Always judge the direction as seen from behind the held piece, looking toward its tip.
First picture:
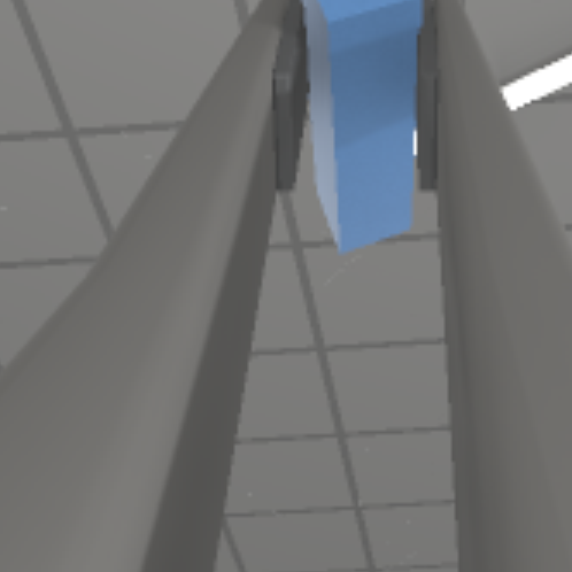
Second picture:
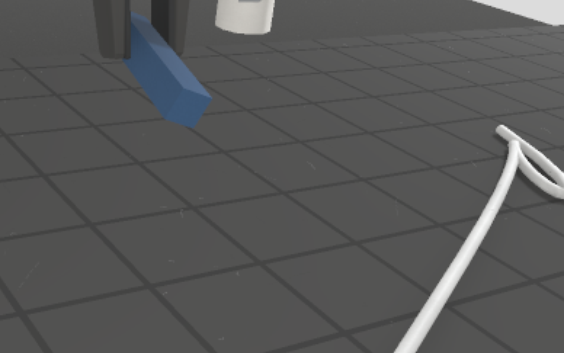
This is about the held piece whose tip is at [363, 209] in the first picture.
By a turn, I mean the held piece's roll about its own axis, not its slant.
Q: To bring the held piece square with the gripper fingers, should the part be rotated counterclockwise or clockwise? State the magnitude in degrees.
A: 21.0° clockwise
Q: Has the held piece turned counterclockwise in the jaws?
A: yes
